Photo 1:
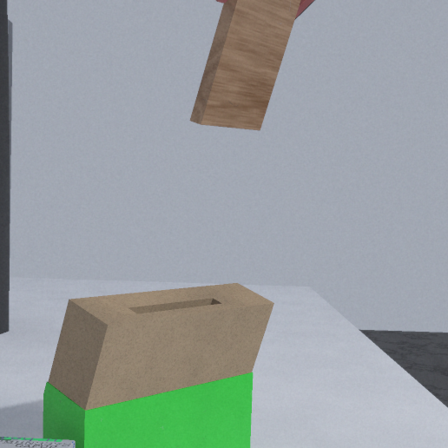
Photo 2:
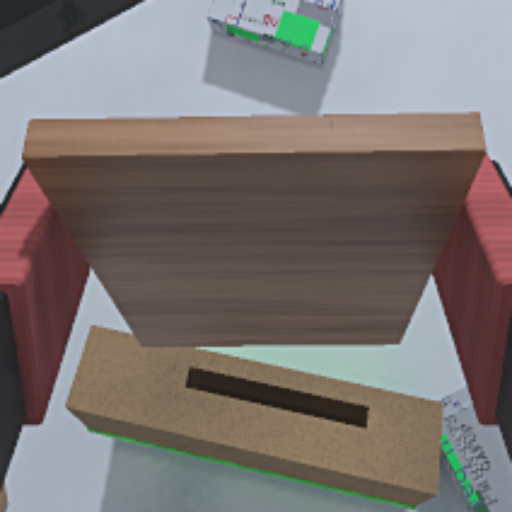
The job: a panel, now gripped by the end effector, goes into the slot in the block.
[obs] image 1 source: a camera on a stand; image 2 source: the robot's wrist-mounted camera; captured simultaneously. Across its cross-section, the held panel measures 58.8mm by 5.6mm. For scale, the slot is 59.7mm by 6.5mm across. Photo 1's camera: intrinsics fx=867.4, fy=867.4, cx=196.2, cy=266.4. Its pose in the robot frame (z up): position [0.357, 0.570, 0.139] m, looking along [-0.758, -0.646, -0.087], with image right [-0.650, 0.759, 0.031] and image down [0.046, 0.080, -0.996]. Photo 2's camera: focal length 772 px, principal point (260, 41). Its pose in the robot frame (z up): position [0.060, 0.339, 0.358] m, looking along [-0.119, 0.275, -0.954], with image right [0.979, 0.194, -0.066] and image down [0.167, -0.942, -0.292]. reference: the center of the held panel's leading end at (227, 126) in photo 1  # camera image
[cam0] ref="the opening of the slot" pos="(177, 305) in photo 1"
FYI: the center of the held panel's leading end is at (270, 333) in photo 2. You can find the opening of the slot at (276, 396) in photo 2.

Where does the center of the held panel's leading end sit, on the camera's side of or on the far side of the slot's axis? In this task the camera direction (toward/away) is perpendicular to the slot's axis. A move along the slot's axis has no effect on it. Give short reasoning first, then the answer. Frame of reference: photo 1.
Leading end at (227, 126), slot at (177, 305)
Gap along the axis ≈ 86.6 mm
Pushed straight in, it lands at (175, 302)
Its miss has a component of 2.5 px away from the camera
Scale that way ≈ 0.7 px/mm
Offset = 2.5 / 0.7 = 3.6 mm
Answer: Far side
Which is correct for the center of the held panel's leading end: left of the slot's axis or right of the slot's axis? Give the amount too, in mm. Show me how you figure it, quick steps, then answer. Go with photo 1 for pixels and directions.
Leading end at (227, 126), slot at (177, 305)
Gap along the axis ≈ 86.6 mm
Pushed straight in, it lands at (175, 302)
Its miss has a component of 2.2 px left
Scale that way ≈ 2.12 px/mm
Offset = 2.2 / 2.12 = 1.0 mm
Answer: Left, 1.0 mm
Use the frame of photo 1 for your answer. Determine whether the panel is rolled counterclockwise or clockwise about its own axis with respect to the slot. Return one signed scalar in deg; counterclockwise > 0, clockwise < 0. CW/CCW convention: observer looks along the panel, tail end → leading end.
12
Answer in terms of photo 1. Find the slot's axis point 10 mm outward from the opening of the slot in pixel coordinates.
(183, 286)
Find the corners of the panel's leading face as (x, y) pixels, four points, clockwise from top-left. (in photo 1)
(189, 120), (249, 127), (260, 130), (200, 124)
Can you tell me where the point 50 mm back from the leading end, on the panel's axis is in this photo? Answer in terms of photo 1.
(260, 14)
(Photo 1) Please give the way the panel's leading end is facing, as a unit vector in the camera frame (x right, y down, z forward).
[-0.28, 0.92, 0.26]
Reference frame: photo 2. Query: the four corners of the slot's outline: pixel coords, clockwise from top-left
(189, 366), (369, 406), (366, 428), (184, 387)
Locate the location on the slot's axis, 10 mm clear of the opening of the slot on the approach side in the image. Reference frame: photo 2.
(276, 390)
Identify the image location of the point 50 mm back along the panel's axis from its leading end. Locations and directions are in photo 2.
(263, 258)
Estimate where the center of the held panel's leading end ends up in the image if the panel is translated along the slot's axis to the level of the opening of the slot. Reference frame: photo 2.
(267, 405)
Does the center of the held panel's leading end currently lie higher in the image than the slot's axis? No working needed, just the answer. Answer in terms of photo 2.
No
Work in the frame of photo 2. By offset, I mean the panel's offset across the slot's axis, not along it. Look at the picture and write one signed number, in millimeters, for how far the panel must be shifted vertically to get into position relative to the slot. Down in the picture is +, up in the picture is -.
-2.5 mm
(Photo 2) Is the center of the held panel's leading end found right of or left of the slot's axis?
Left
